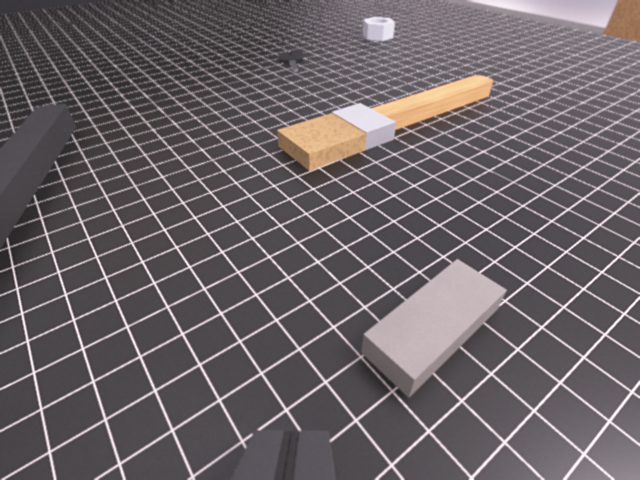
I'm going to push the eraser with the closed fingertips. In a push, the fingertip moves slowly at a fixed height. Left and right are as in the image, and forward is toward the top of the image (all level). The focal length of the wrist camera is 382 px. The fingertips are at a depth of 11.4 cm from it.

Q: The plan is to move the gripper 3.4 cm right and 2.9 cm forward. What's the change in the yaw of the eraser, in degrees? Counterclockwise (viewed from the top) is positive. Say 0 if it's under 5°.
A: 0

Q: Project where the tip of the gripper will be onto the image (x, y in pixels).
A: (391, 361)

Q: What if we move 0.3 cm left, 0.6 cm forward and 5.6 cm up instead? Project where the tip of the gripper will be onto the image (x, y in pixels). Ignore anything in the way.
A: (264, 323)
